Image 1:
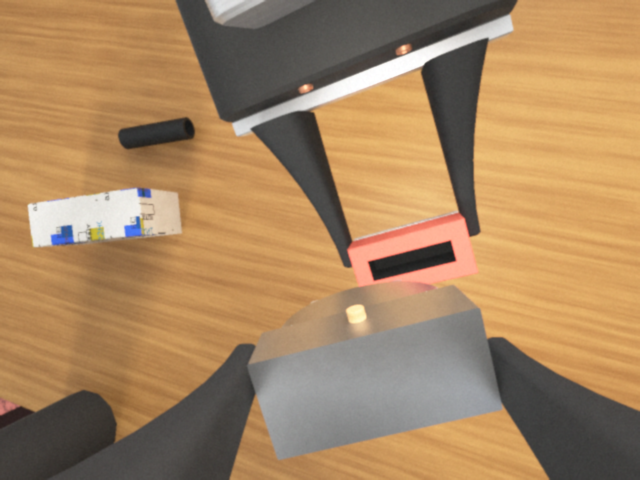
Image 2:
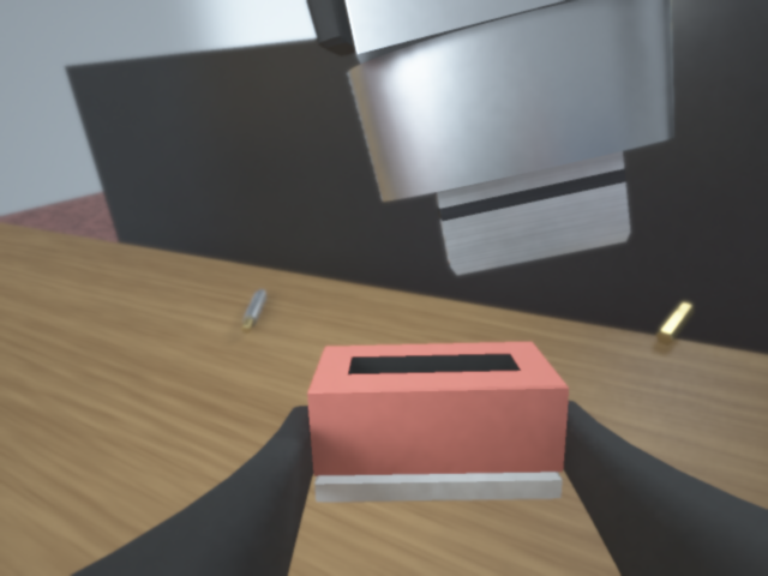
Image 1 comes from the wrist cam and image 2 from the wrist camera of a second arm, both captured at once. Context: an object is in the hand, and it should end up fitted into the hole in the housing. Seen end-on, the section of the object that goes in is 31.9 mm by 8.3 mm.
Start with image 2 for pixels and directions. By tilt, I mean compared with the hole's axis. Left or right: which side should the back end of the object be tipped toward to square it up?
Right
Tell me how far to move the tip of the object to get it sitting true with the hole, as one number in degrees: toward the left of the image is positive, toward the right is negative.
11°
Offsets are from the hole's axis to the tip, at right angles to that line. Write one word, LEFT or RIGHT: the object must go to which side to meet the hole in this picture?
LEFT
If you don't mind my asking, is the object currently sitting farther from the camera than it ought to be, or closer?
farther
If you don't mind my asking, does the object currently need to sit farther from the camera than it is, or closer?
closer
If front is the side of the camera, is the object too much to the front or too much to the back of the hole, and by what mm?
Too much to the back, 7.5 mm.
